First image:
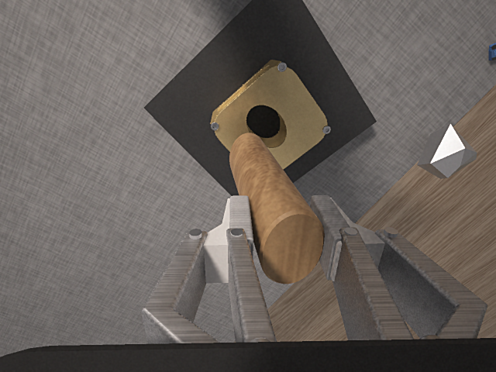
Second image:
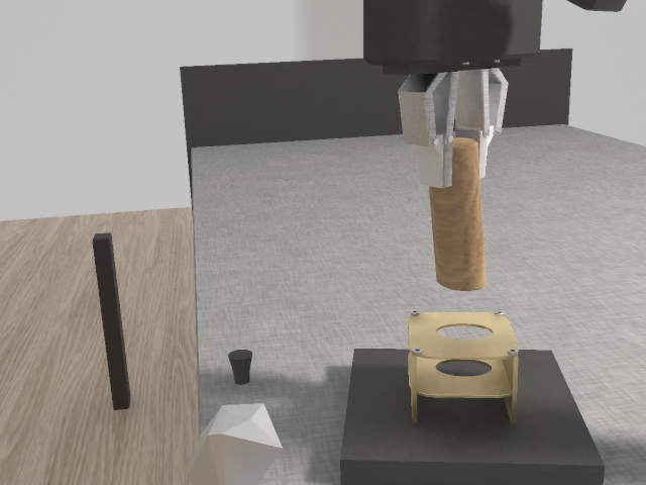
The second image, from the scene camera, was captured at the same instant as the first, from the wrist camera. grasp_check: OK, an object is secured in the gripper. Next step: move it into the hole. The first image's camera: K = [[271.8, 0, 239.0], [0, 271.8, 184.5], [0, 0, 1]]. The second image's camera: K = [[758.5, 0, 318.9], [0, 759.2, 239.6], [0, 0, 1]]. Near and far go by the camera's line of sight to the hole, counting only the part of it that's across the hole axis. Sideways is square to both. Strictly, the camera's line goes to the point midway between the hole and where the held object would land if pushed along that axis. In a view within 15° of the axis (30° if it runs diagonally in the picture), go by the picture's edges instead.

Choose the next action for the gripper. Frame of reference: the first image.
Swing the object's rear end 5° left and 3° closer to the camera, pivoting on its tip. Roll it 41° counterclockwise, as seen from its rear end. Move the object 22 mm right and 9 mm closer to the camera. Then push it straight in.
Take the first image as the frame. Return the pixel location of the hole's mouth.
(266, 127)
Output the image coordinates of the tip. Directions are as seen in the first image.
(247, 157)
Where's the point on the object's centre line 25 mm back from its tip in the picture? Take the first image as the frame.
(254, 171)
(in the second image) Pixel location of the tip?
(461, 282)
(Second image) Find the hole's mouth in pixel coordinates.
(464, 331)
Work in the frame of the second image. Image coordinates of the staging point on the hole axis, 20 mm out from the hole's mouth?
(464, 304)
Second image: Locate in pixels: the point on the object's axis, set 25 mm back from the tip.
(458, 250)
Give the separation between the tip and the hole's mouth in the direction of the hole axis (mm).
28
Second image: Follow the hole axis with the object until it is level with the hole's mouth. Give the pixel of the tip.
(460, 318)
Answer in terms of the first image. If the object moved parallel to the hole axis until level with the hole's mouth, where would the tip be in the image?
(245, 146)
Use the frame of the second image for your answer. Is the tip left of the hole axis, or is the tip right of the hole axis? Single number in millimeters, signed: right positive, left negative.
-3
